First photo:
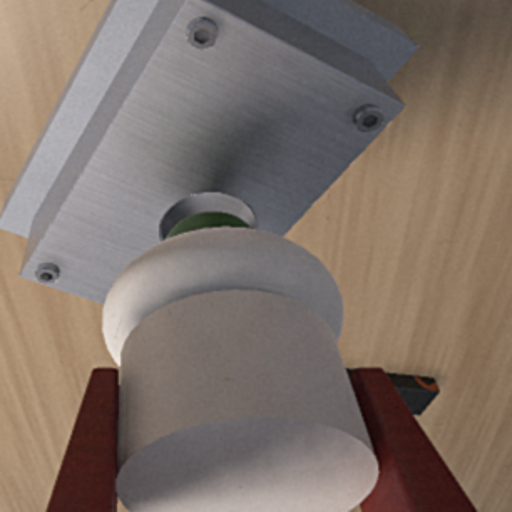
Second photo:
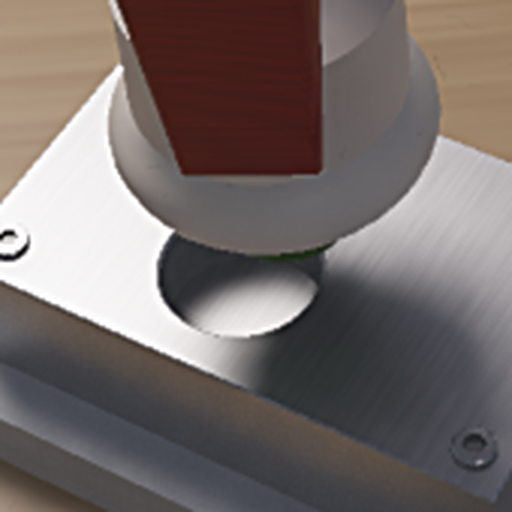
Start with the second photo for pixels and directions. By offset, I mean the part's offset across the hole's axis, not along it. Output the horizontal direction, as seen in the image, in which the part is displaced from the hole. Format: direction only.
right
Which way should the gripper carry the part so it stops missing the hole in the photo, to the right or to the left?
It should carry it to the left.
